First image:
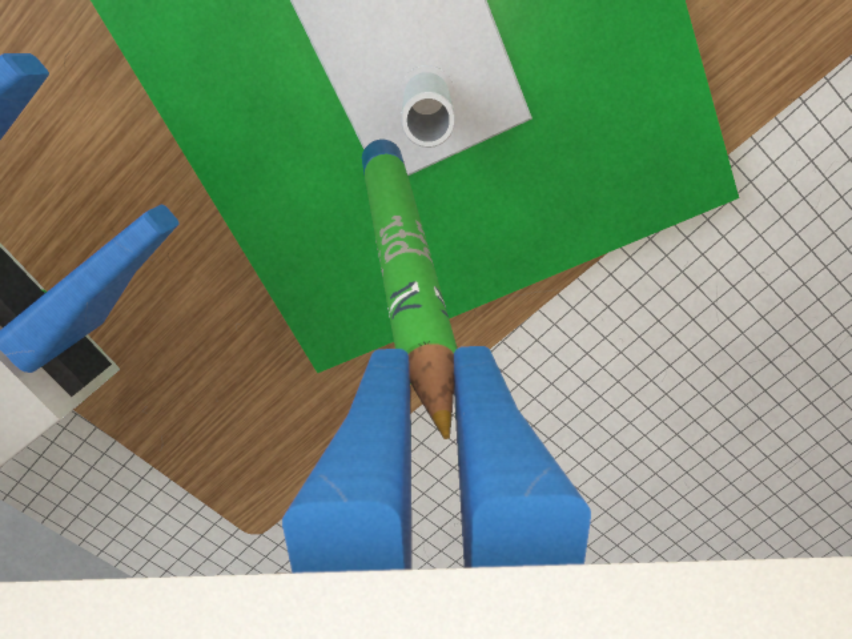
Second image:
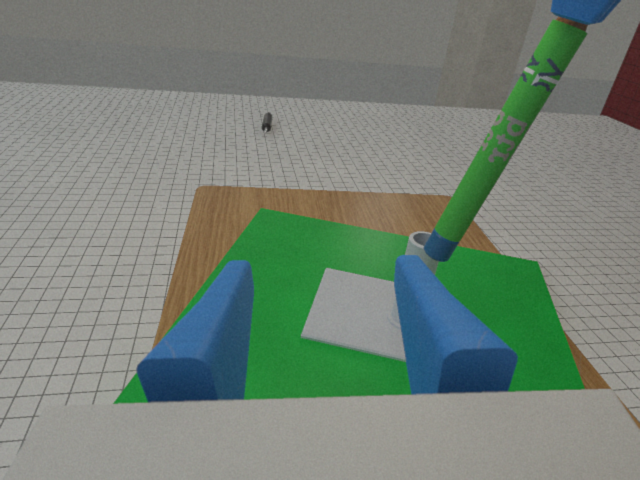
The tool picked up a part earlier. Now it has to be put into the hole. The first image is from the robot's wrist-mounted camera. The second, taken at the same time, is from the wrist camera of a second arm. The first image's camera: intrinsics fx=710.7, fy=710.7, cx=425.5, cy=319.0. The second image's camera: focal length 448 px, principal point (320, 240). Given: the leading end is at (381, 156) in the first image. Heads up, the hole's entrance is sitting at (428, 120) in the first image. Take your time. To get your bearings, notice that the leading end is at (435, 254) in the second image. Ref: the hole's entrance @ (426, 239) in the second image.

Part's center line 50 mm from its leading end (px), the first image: (402, 247)
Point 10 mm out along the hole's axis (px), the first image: (428, 127)
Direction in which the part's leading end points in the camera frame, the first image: [-0.15, -0.60, 0.79]
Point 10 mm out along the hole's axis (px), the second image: (431, 220)
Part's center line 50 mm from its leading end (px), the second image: (499, 145)
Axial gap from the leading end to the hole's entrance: 2.7 mm
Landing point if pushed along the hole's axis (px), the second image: (433, 260)
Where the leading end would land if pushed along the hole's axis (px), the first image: (381, 154)
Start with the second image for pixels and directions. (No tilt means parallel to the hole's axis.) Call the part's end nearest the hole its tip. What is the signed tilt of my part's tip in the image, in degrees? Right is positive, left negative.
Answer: -13°
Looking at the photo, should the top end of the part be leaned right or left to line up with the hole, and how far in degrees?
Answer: Left, 13°
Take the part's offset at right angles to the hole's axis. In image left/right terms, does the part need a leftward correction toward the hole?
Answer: Yes
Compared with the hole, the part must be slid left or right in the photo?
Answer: Left
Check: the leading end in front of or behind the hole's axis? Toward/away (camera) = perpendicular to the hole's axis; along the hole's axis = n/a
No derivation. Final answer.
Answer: In front
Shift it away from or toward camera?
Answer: Away
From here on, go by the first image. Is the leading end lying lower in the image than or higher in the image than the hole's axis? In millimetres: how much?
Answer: Lower, 9.7 mm
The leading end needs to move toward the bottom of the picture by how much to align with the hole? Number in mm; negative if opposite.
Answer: -9.7
